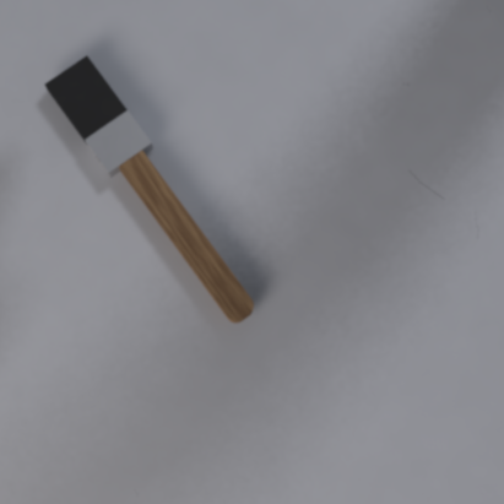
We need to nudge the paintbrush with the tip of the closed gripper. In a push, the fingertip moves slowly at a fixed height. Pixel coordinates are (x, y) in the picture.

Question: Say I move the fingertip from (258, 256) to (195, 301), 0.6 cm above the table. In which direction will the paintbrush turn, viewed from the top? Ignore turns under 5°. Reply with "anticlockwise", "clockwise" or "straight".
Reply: clockwise
